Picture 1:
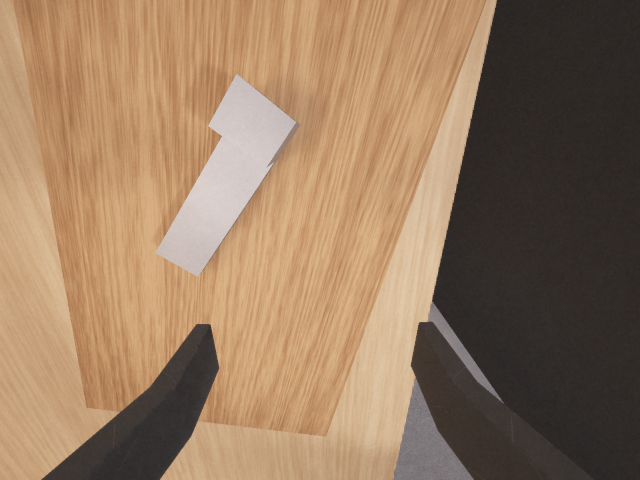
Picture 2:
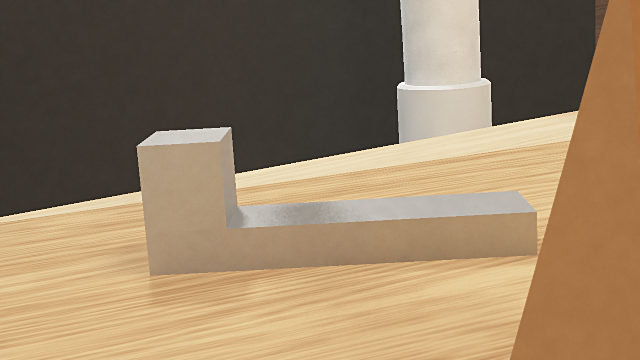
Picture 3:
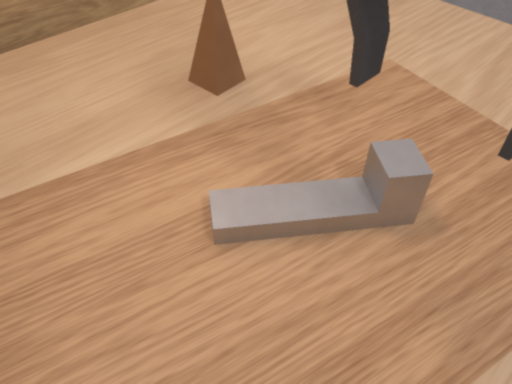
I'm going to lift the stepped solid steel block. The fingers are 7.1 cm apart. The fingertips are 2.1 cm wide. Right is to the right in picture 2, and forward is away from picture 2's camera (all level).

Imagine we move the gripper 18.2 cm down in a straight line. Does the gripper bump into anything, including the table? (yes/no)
yes
